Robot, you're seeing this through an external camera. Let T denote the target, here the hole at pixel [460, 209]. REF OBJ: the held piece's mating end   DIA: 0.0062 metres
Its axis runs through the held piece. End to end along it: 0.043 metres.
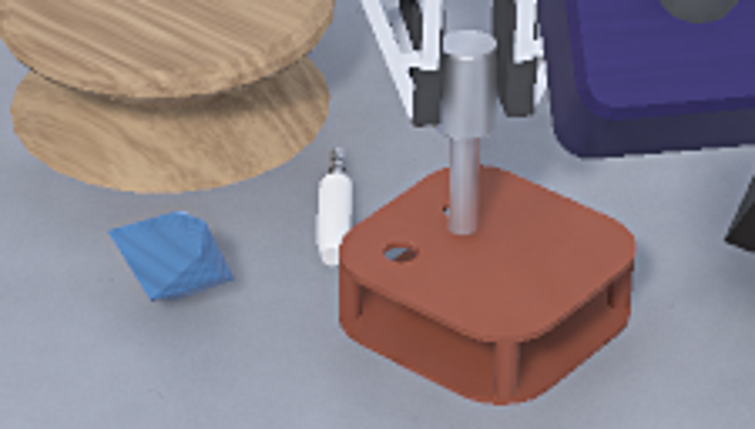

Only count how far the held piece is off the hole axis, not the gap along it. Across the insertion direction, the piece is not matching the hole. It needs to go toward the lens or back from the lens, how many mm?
Back from the lens, 10.0 mm.

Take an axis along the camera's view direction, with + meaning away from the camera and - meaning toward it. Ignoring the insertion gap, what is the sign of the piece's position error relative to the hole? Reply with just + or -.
-

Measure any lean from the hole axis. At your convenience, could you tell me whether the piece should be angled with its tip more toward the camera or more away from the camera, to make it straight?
Away

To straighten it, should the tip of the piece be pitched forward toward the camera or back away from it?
The tip should be pitched back away from the camera.

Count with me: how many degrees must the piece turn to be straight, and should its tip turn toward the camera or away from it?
6 degrees, away from the camera.
